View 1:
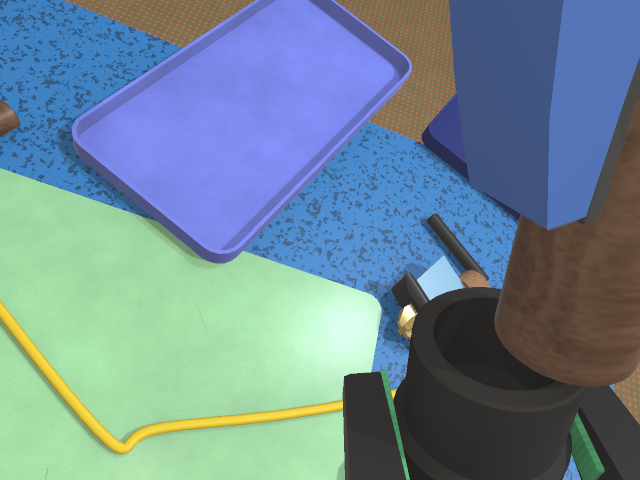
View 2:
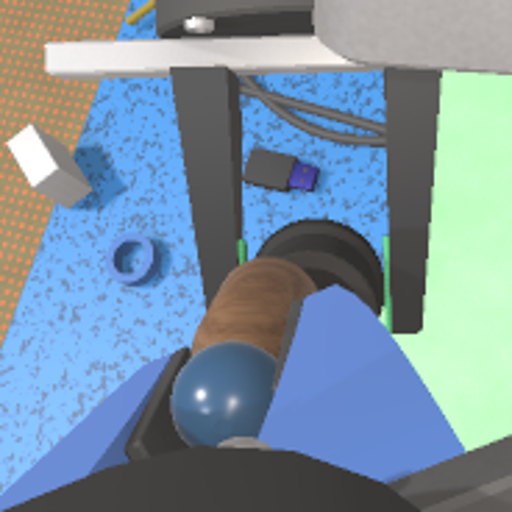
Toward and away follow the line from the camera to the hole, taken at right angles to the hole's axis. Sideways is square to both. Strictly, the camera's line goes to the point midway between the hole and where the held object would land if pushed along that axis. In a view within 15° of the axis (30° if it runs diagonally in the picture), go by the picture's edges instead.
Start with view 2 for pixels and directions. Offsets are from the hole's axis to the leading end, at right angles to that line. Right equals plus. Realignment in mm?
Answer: 7 mm
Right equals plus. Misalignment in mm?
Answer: -7 mm
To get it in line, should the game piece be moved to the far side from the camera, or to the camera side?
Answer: To the far side from the camera, 1 mm.
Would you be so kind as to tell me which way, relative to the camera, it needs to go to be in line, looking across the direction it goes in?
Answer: Away from the camera
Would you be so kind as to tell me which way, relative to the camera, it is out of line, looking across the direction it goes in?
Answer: Toward the camera
